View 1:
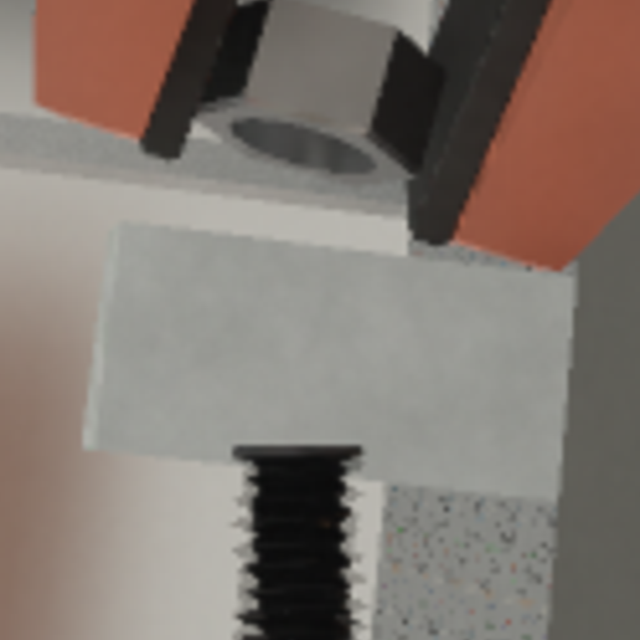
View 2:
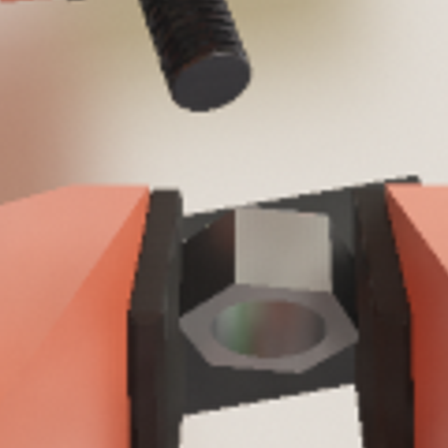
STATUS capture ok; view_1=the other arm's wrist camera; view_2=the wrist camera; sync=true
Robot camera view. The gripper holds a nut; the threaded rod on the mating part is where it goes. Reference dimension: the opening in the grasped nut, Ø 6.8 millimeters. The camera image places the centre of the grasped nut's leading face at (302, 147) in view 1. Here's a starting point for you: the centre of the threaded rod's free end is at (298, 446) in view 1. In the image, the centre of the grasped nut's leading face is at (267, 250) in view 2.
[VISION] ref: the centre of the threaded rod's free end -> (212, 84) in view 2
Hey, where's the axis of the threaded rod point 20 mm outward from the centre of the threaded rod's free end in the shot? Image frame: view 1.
(296, 1)
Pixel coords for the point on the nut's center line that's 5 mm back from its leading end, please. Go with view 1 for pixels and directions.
(332, 45)
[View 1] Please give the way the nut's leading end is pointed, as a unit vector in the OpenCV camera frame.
[-0.27, 0.91, -0.30]
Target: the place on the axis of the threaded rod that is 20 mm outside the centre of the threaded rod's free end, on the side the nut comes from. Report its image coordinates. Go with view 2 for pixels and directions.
(306, 347)
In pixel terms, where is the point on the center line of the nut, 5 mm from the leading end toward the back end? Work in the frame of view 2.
(268, 328)
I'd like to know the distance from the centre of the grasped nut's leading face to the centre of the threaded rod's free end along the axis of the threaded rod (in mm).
13.3 mm
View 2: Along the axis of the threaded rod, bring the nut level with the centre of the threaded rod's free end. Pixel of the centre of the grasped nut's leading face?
(208, 84)
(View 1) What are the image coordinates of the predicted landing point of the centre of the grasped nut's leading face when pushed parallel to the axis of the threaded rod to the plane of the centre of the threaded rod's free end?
(304, 446)
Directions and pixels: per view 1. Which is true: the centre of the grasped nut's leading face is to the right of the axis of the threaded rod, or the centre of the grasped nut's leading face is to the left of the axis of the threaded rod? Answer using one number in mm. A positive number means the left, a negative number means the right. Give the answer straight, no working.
-0.3
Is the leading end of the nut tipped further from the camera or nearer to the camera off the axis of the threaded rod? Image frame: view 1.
nearer
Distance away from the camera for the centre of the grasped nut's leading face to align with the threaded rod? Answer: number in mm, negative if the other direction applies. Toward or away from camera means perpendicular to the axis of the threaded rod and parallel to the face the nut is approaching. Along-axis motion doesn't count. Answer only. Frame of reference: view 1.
0.0
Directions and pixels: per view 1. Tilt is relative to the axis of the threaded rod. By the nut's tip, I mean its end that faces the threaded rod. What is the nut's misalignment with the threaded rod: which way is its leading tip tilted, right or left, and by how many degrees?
Left, 15.7 degrees
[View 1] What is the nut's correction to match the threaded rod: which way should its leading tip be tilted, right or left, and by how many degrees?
Right, 15.7 degrees
